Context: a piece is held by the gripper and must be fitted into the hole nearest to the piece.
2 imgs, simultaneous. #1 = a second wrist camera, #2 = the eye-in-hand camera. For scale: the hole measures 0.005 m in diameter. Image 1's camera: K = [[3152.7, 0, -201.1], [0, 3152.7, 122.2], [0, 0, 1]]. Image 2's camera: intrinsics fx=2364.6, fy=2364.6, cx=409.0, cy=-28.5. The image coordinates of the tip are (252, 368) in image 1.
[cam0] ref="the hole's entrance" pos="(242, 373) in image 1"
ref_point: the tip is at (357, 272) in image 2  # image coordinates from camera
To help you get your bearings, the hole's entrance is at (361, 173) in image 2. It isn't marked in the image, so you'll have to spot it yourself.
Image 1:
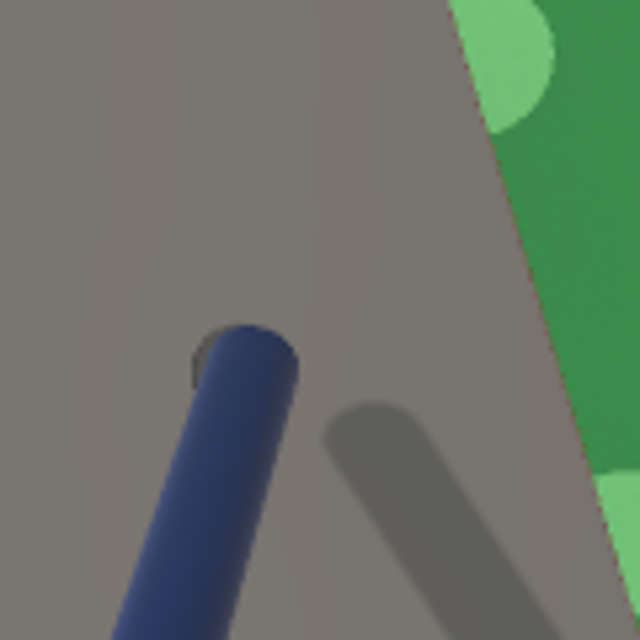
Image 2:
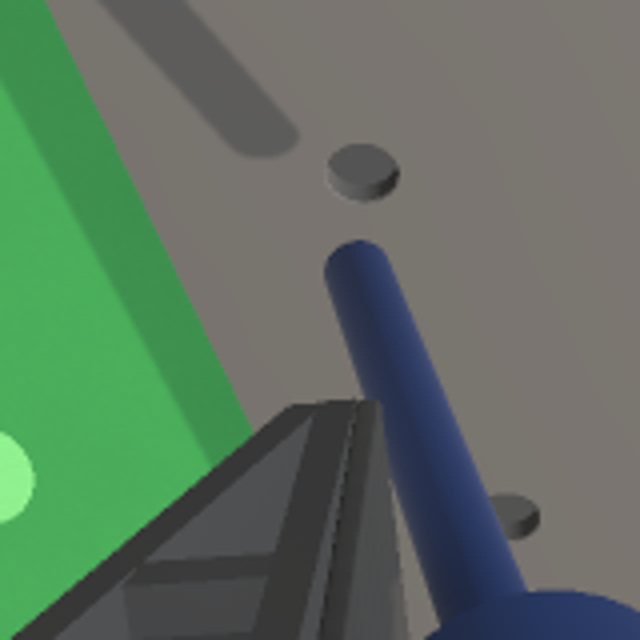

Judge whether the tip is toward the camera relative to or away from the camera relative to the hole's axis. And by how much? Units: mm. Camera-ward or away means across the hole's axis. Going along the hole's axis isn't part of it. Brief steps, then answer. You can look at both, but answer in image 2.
Tip at (357, 272), hole at (361, 173)
Gap along the axis ≈ 9.5 mm
Pushed straight in, it lands at (362, 185)
Its miss has a component of 11.3 px away from the camera
Scale that way ≈ 11.59 px/mm
Offset = 11.3 / 11.59 = 1.0 mm
So: away, 1.0 mm
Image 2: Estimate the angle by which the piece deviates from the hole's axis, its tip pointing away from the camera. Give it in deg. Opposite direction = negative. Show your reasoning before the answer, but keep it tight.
Tip at (357, 272)
30 mm back along its center line: (429, 463)
If it were straight, that would be at (336, 619)
The difference has a component of 132.7 px toward the camera
At about 13.26 px/mm, that's 132.7 / 13.26 = 10.0 mm
Its back end leans asin(10.0 / 30) = 19° that way, so its tip points away from the camera
So: 19
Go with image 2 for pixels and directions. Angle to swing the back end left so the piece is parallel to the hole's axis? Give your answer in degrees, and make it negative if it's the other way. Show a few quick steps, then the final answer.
Tip at (357, 272)
30 mm back along its center line: (429, 463)
If it were straight, that would be at (336, 619)
The difference has a component of 82.2 px right
At about 18.38 px/mm, that's 82.2 / 18.38 = 4.5 mm
Its back end leans asin(4.5 / 30) = 9° that way, so its tip points left
So: 9
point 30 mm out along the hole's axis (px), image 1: (285, 429)
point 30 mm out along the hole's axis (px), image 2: (342, 483)
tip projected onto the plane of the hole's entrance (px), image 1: (241, 354)
